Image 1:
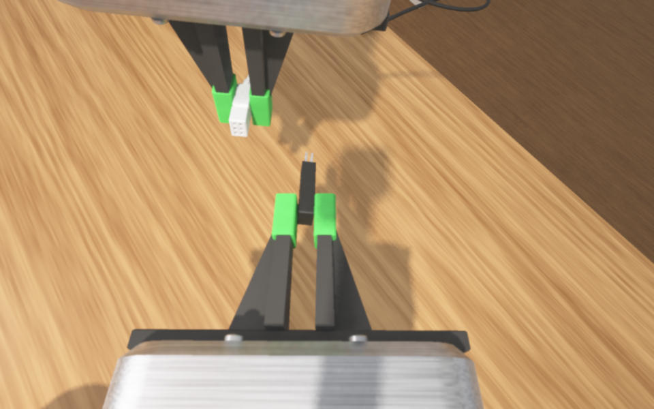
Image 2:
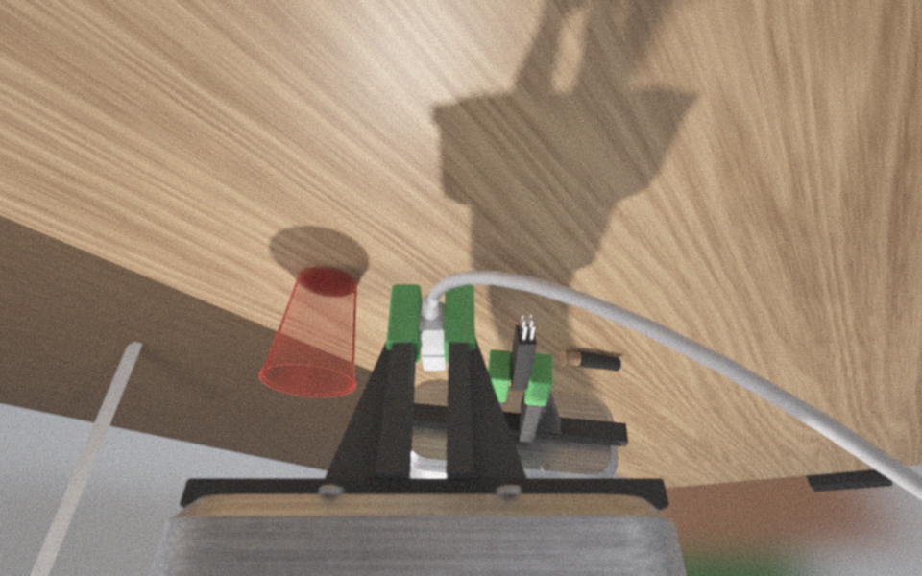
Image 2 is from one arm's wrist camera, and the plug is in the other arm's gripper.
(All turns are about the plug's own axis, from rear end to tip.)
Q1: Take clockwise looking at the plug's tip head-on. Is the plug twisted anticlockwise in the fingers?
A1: yes
